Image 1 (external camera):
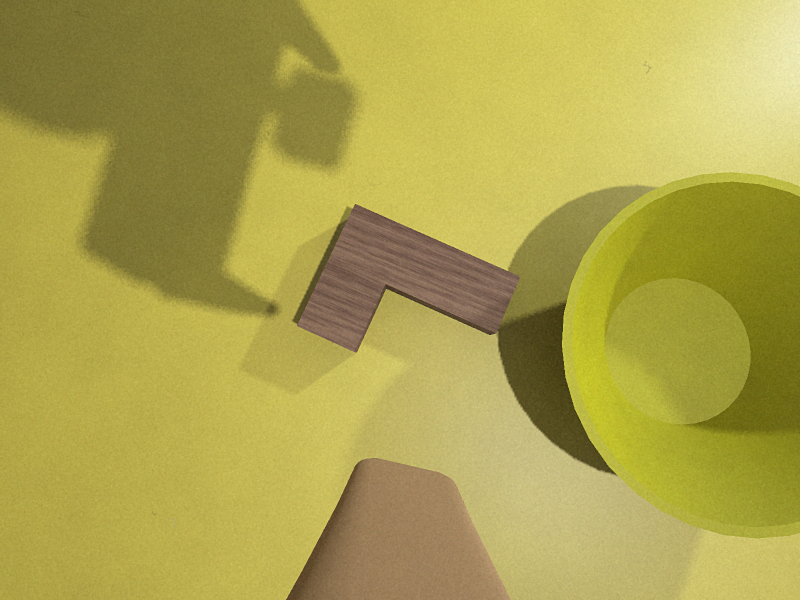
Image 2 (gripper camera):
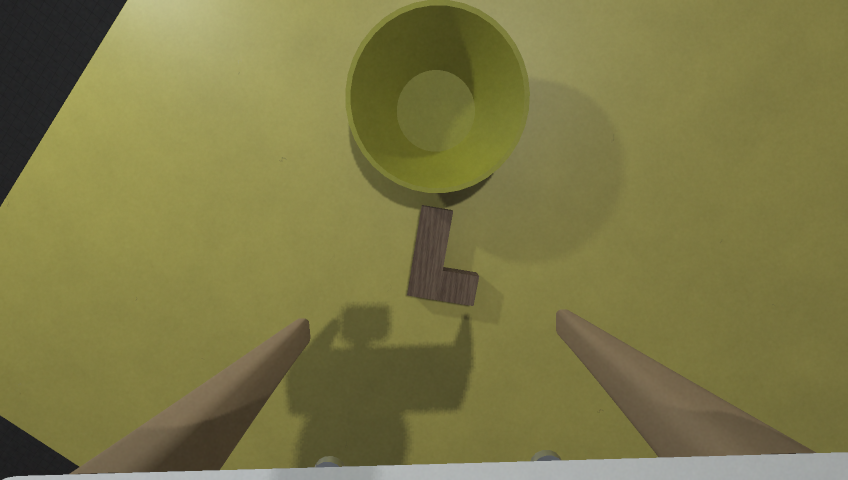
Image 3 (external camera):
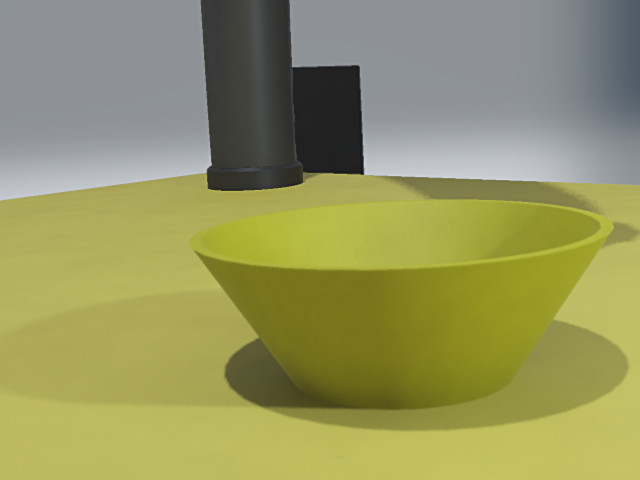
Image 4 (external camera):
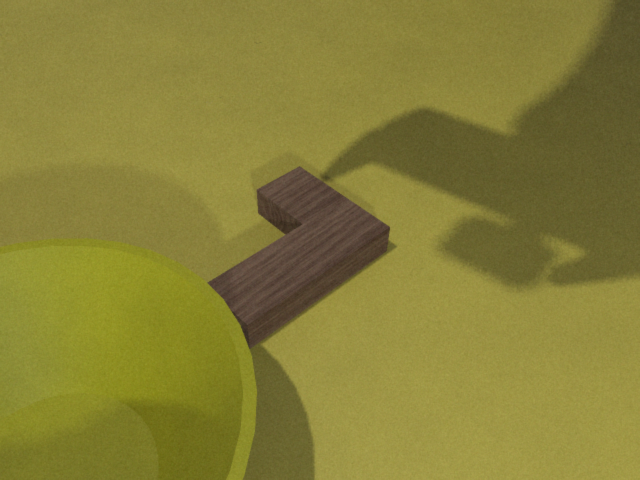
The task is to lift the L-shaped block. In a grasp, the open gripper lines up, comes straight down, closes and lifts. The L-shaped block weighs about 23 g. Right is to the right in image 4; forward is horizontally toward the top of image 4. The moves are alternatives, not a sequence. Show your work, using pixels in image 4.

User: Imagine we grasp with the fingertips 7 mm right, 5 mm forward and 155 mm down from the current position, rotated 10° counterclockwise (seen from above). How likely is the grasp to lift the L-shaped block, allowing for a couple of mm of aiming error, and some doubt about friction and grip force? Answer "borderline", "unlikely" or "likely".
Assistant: Open fingertips: [213, 222] and [439, 300]
Their height above the table: 7 mm
Way in: clear.
The fingers overlap it by 7 mm from their tips.
Width at the pads: 30 mm
Once gripped, the pads press on it about 20° from head-on.
Weight: about 23 g
Center of mass: [302, 247], 8 mm horizontally from the middle of where it's gripped
The pads can hold that.
Answer: likely

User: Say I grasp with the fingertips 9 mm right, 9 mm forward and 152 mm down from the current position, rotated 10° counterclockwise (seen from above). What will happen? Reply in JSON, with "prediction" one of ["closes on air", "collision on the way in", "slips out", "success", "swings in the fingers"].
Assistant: Open fingertips: [218, 212] and [443, 288]
Their height above the table: 10 mm
Way in: clear.
The fingers overlap it by 4 mm from their tips.
Width at the pads: 30 mm
Once gripped, the pads press on it about 20° from head-on.
Weight: about 23 g
Center of mass: [302, 247], 9 mm horizontally from the middle of where it's gripped
The pads can hold that.
Answer: {"prediction": "success"}

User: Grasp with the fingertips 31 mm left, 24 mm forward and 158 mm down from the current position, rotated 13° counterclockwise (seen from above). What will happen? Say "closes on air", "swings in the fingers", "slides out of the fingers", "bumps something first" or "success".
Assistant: Open fingertips: [131, 200] and [338, 263]
Their height above the table: 4 mm
Way in: a finger hits the L-shaped block at [349, 242].
Answer: bumps something first

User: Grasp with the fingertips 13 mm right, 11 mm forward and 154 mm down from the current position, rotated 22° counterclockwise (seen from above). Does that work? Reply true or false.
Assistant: Open fingertips: [217, 225] and [455, 268]
Their height above the table: 8 mm
Way in: clear.
The fingers overlap it by 6 mm from their tips.
Width at the pads: 35 mm
Once gripped, the pads press on it about 25° from head-on.
Weight: about 23 g
Center of mass: [302, 247], 11 mm horizontally from the middle of where it's gripped
The pads can hold that.
Answer: true

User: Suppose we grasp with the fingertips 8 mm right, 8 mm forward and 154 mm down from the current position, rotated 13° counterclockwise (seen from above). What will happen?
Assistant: Open fingertips: [212, 218] and [441, 287]
Their height above the table: 9 mm
Way in: clear.
The fingers overlap it by 6 mm from their tips.
Width at the pads: 31 mm
Once gripped, the pads press on it about 15° from head-on.
Weight: about 23 g
Center of mass: [302, 247], 9 mm horizontally from the middle of where it's gripped
The pads can hold that.
Answer: It's held firmly, and lifts cleanly.

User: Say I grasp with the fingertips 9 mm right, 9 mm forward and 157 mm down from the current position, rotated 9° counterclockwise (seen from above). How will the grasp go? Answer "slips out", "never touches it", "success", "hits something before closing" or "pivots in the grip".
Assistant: Open fingertips: [220, 218] and [439, 297]
Their height above the table: 5 mm
Way in: clear.
The fingers overlap it by 9 mm from their tips.
Width at the pads: 30 mm
Once gripped, the pads press on it about 20° from head-on.
Weight: about 23 g
Center of mass: [302, 247], 8 mm horizontally from the middle of where it's gripped
The pads can hold that.
Answer: success
